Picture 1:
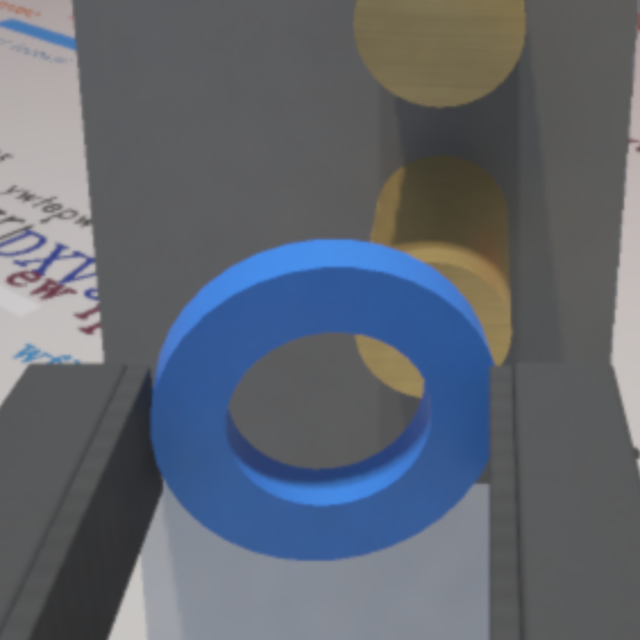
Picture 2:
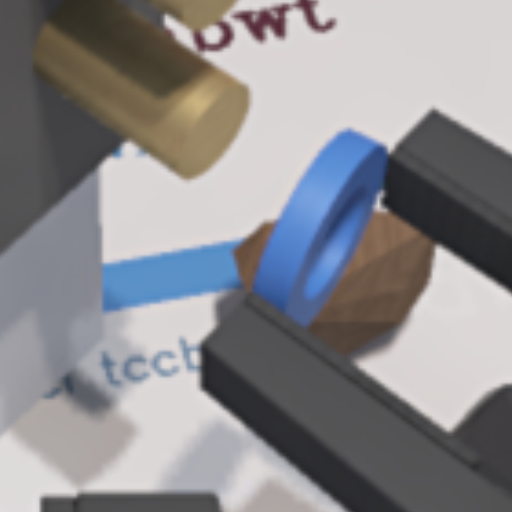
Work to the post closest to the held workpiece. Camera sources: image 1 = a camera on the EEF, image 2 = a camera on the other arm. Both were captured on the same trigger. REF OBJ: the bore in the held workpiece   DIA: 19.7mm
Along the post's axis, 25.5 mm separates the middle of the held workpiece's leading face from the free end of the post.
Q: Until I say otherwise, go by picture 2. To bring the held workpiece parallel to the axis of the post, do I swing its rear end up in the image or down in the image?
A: Down
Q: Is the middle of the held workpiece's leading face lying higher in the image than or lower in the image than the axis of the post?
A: Lower
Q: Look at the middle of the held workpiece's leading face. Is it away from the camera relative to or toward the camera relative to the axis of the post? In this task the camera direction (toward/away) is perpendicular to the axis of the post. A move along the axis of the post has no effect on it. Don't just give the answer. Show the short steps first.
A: Picture 2: leading end at (302, 225), post at (215, 132)
Picture 1: leading end at (326, 387), post at (433, 332)
Let g be the gap along the axis, d the offset away from picture 2's camera, and s the offset downward in picture 2
s ≈ 4.3 mm
In picture 2 it looks 19.3 mm out along the axis: 0.93 g + 0.37 d = 19.3
In picture 1 it looks -10.2 mm across the axis (right is positive): 0.55 d - 0.83 s = -10.2
Solving: g = 25.5 mm, d = -12.1 mm
Answer: Toward
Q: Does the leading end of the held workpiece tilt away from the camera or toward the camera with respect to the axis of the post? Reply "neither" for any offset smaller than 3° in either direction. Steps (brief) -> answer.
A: If it were straight, the held workpiece would be seen about 72° from end-on
It's seen about 78° from end-on
Its rear end leans 78 - 72 = 6° away from the camera, so its leading end points toward the camera
Answer: Toward
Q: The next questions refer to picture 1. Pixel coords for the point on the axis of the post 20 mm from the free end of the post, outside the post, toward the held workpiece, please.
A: (426, 427)
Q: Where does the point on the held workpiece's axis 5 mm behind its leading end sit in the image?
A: (329, 415)
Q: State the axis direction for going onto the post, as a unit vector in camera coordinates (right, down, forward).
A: [0.00, -0.38, 0.93]
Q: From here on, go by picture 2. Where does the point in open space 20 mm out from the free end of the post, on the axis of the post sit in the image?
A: (310, 197)
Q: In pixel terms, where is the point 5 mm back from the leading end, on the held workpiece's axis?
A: (331, 239)
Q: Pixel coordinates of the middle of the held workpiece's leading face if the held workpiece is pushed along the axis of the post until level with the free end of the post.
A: (177, 138)
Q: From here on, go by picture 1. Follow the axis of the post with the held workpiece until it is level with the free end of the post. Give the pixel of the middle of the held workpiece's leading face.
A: (350, 269)
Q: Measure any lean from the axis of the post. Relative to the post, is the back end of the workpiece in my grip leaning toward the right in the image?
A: Yes
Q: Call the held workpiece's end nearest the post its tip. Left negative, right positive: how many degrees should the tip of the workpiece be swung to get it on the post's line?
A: 10°
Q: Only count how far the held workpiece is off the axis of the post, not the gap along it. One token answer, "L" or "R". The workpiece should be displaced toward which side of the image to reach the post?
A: R
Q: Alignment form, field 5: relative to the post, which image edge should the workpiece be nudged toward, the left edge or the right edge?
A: Right edge
